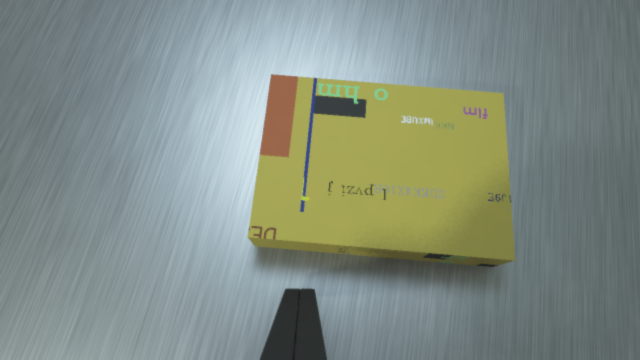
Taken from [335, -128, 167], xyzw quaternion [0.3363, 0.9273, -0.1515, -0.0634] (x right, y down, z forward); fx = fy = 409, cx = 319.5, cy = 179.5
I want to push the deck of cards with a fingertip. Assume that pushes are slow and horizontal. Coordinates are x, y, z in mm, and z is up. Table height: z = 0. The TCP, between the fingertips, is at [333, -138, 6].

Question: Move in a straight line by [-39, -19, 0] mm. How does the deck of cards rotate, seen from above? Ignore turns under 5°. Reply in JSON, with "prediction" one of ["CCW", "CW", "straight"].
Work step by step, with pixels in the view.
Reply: The push goes from [300, 295] to [343, 195].
In the view, it goes mostly up.
The center of mass is at [380, 169].
The push's line passes left of the center of mass.
Pushing up, left of the center of mass, turns it clockwise.
Answer: {"prediction": "CW"}
